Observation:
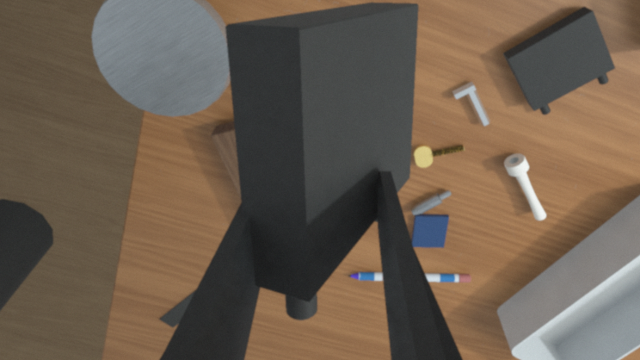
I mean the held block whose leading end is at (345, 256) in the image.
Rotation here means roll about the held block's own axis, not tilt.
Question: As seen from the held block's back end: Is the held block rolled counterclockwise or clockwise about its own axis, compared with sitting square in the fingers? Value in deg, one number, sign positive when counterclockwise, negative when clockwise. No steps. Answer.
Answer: -24.5

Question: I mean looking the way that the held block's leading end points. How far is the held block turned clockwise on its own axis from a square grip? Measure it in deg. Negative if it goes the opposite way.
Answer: 24.5

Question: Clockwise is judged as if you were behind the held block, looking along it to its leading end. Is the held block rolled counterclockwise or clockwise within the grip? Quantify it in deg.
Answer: clockwise, 24.5°
